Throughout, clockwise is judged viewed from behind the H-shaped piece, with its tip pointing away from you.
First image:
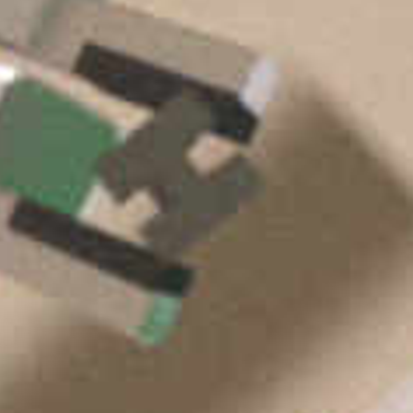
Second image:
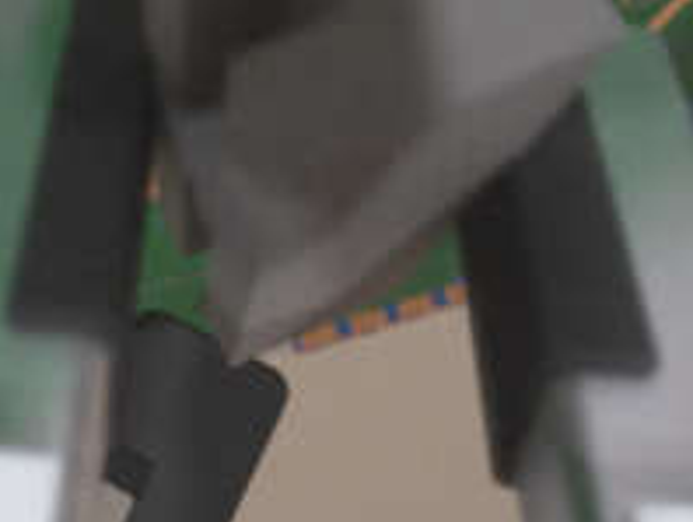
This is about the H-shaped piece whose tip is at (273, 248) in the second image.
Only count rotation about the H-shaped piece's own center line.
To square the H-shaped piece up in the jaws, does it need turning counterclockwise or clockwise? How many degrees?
clockwise, 28°
